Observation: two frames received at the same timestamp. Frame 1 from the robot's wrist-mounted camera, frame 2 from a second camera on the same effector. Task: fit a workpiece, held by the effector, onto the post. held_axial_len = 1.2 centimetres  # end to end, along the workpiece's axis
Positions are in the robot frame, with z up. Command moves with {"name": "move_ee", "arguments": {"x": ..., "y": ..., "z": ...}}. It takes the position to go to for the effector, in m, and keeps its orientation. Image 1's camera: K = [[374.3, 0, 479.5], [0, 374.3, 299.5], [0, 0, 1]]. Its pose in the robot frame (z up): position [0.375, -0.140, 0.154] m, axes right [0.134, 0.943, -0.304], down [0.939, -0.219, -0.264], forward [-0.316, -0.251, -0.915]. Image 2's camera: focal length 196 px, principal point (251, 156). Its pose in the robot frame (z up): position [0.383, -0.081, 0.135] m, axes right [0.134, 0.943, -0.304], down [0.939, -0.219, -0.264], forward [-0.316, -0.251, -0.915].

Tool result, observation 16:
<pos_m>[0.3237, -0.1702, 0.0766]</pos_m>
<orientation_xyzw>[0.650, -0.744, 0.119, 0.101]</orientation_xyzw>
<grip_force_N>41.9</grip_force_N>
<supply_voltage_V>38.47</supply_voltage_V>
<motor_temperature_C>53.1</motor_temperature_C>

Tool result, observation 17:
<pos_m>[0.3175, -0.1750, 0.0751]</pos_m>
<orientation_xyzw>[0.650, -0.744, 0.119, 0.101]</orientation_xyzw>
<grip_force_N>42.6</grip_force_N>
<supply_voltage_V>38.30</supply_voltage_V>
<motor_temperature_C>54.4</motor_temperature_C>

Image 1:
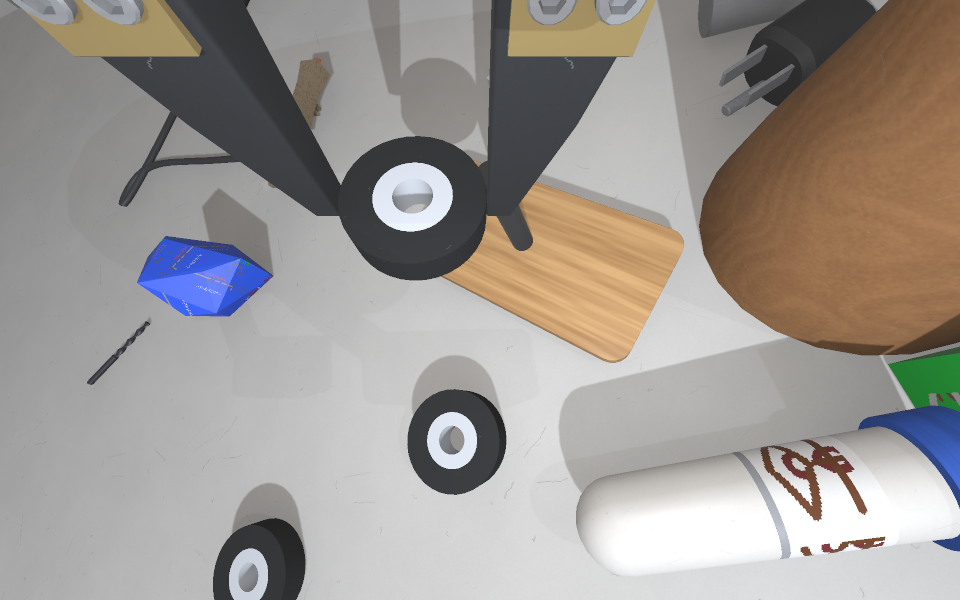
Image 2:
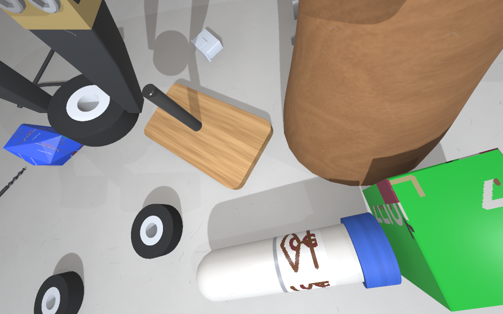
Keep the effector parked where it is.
{"name": "move_ee", "arguments": {"x": 0.3175, "y": -0.1750, "z": 0.0751}}
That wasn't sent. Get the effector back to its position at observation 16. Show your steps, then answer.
Now at [0.3175, -0.1750, 0.0751]
Move by [0.0062, 0.0048, 0.0015]
x: 0.3175 + 0.0062 = 0.3237
y: -0.1750 + 0.0048 = -0.1702
z: 0.0751 + 0.0015 = 0.0766
Final answer: {"name": "move_ee", "arguments": {"x": 0.3237, "y": -0.1702, "z": 0.0766}}
